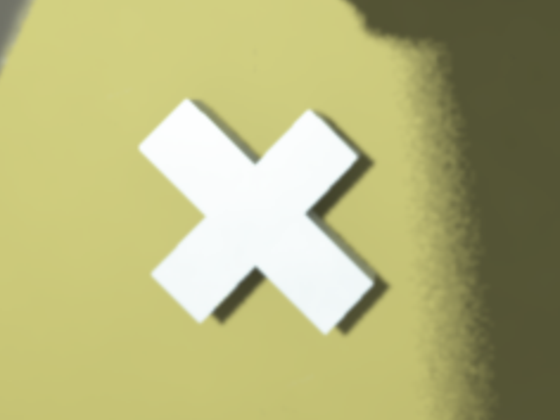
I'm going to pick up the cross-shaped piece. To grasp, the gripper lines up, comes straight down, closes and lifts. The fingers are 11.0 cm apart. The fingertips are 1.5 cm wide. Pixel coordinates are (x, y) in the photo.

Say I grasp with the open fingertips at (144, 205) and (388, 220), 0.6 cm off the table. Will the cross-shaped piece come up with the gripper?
Yes
